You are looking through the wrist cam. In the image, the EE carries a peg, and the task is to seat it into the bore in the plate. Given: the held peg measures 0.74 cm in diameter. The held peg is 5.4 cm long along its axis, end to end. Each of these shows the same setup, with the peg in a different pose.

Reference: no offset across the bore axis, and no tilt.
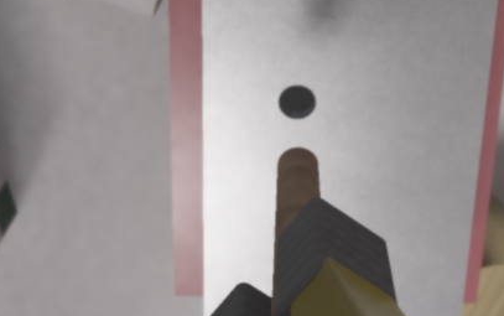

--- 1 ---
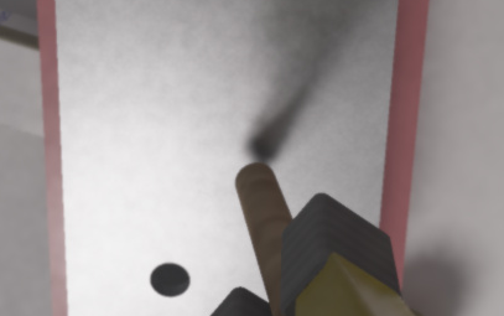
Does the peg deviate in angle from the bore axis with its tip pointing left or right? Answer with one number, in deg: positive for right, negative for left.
-10.5
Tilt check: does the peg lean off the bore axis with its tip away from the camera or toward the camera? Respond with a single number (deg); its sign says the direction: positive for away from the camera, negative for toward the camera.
3.2
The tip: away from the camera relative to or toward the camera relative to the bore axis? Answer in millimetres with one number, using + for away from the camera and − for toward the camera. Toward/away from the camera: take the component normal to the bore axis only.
-26.1

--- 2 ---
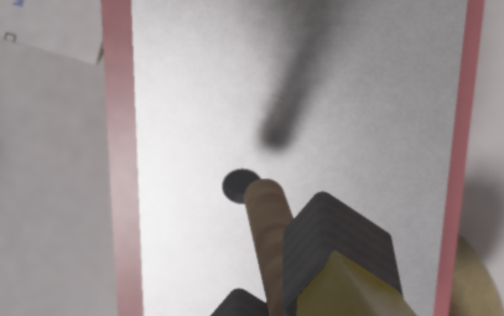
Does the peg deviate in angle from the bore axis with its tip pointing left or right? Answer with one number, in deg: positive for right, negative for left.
-6.5
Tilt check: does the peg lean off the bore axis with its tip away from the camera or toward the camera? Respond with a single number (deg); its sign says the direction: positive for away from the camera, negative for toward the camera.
10.2
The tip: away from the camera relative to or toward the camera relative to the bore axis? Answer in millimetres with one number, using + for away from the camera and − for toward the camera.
-3.4

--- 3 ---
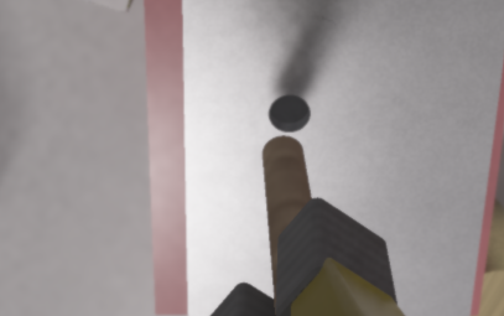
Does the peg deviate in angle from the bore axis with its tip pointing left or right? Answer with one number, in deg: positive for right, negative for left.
-2.7
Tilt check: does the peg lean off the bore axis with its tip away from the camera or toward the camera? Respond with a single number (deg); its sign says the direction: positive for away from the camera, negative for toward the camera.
-2.6
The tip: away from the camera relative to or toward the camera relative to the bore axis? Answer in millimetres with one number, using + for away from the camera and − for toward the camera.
1.9

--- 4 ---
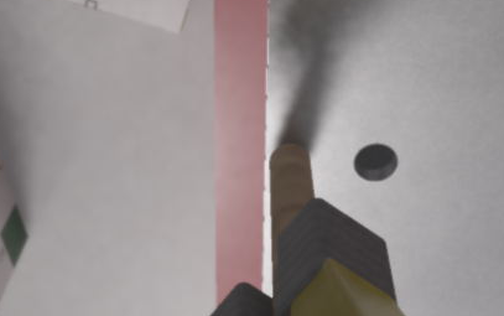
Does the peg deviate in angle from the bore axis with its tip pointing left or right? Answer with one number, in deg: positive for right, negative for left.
-1.2
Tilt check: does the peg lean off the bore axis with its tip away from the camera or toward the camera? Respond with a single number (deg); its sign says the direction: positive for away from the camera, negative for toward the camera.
2.1
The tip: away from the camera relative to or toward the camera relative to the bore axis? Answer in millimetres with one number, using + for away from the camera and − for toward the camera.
-2.8

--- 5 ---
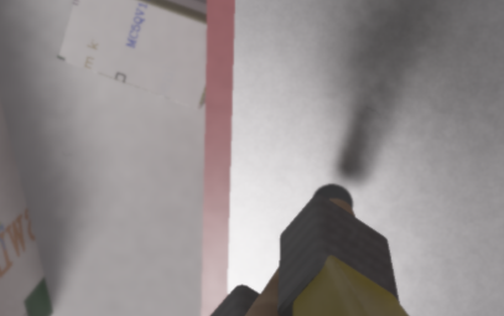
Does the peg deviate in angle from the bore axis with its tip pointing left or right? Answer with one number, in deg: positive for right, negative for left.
7.3
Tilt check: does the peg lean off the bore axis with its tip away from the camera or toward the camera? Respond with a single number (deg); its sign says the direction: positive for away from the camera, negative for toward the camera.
7.4
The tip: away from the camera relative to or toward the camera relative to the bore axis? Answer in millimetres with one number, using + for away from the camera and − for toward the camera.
-1.2

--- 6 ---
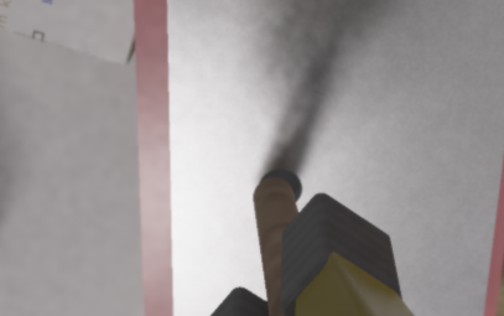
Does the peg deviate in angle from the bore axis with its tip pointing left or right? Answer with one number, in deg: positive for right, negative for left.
-5.9
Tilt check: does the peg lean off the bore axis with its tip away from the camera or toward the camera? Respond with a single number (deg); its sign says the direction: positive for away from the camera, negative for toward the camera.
8.9
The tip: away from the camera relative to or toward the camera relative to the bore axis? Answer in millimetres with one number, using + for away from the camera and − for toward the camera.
1.1

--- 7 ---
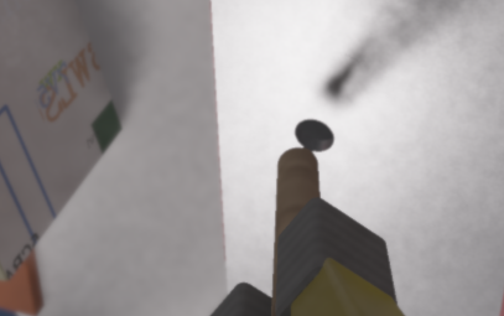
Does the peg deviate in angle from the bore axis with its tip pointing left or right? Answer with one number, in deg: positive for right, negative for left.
-11.4
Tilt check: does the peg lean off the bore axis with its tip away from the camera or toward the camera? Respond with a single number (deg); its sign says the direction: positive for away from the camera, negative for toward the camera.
15.6
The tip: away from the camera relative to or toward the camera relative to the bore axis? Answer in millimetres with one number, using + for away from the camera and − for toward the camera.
-2.2
